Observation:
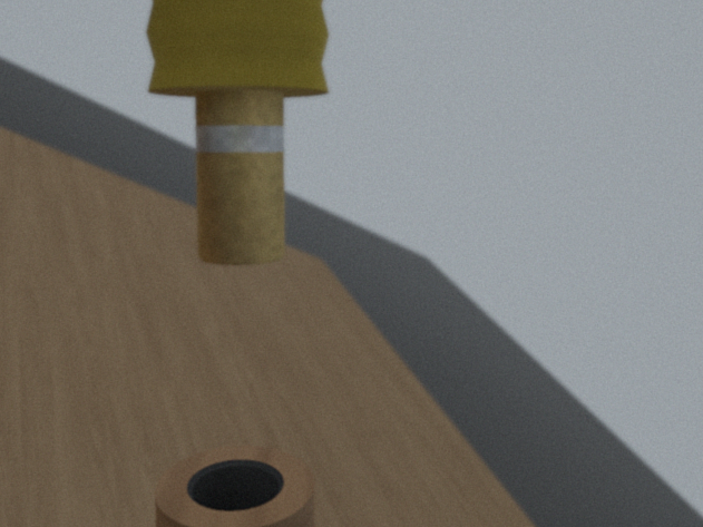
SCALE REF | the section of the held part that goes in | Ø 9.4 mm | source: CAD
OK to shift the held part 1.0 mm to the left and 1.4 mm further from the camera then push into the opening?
Not yet. That move goes the wrong way. Shift the held part 1.0 mm to the left and 1.4 mm nearer to the camera. Then slide it straight in.
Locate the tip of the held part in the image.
[241, 257]
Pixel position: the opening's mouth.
[235, 483]
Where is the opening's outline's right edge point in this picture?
[279, 480]
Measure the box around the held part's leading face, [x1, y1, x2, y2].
[200, 251, 282, 265]
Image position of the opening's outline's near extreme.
[235, 508]
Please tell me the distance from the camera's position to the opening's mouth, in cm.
8.1 cm
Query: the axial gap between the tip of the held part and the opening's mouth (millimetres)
25.1 mm
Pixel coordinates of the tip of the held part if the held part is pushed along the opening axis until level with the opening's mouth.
[244, 476]
